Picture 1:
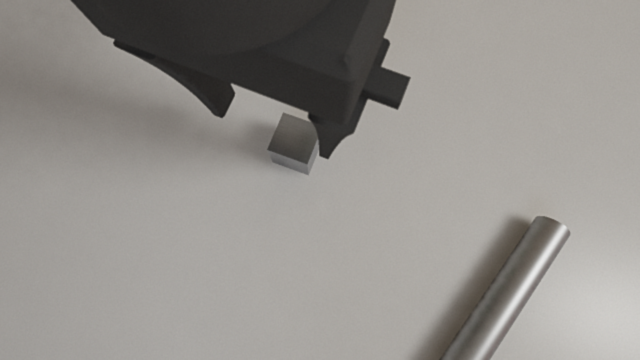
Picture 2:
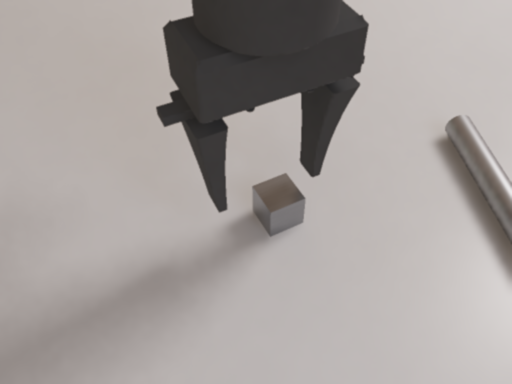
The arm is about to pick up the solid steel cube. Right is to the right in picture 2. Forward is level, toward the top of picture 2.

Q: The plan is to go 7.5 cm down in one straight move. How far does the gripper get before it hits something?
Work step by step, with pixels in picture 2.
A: Path of the gripper's tip: [265, 185] to [264, 251]
Height above the table: 3.9 cm to -3.6 cm
After 4.0 cm, a finger hits the table at [297, 201].
Answer: About 4.0 cm
